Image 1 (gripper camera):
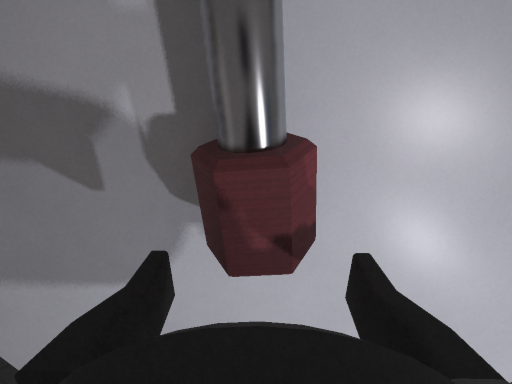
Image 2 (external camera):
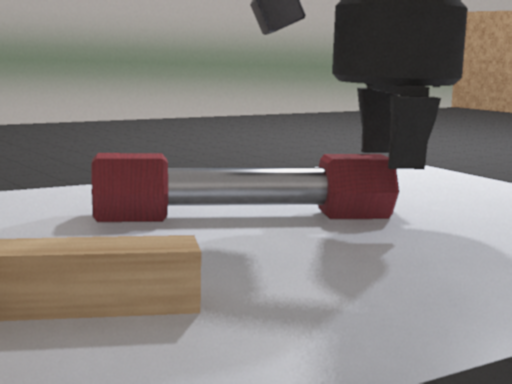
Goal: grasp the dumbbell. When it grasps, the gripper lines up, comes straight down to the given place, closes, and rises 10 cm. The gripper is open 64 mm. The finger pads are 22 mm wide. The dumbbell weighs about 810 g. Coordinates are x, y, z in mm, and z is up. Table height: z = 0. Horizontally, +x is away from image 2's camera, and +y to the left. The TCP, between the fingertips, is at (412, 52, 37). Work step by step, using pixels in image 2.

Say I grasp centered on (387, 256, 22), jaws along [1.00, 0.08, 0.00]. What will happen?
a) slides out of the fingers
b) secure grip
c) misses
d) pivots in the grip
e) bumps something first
Open fingertips: (75, 171) and (57, 190)
Their height above the table: 22 mm
Way in: clear.
Between the pads: nothing. They close 4 mm to the side of it.
Answer: c
